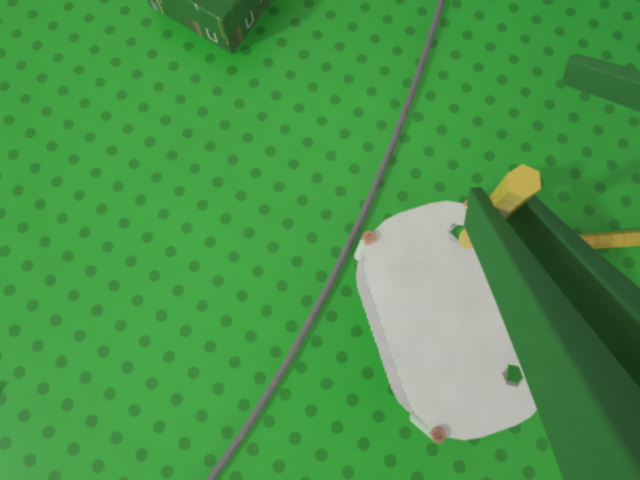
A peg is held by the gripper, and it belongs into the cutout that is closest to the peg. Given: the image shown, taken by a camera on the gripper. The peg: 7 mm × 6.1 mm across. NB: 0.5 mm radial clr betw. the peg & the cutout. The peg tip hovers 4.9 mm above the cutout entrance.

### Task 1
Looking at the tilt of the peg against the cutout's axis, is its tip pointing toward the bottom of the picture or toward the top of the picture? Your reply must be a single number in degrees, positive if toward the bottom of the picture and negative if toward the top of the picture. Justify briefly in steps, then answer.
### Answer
Tip at (467, 239)
50 mm back along its center line: (494, 212)
If it were straight, that would be at (524, 201)
The difference has a component of 10.0 px toward the bottom of the picture
At about 3.68 px/mm, that's 10.0 / 3.68 = 2.7 mm
Its back end leans asin(2.7 / 50) = 3° that way, so its tip points toward the top of the picture
Answer: -3
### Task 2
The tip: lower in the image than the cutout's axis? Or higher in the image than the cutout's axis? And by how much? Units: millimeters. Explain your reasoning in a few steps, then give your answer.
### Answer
Tip at (467, 239), cutout at (458, 232)
Gap along the axis ≈ 4.9 mm
Pushed straight in, it lands at (463, 242)
Its miss has a component of 10.2 px toward the bottom of the picture
Scale that way ≈ 2.63 px/mm
Offset = 10.2 / 2.63 = 3.9 mm
Answer: Lower, 3.9 mm
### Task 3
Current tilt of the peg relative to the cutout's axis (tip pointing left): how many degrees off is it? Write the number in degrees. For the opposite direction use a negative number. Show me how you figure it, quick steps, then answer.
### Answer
Tip at (467, 239)
50 mm back along its center line: (494, 212)
If it were straight, that would be at (524, 201)
The difference has a component of 30.1 px left
At about 3.8 px/mm, that's 30.1 / 3.8 = 7.9 mm
Its back end leans asin(7.9 / 50) = 9° that way, so its tip points right
Answer: -9
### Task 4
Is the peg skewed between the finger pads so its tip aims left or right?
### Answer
Right
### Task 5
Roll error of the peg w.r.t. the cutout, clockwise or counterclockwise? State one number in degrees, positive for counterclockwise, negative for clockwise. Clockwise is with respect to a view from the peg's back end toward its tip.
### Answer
-17
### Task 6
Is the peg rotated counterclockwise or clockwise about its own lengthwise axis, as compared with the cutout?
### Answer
Clockwise
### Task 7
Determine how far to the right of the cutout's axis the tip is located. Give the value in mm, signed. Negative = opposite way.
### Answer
1.8
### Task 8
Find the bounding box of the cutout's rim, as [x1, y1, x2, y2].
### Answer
[448, 222, 468, 242]
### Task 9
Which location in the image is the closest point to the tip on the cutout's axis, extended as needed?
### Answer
(462, 229)
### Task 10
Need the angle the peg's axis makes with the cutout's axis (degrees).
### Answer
10°
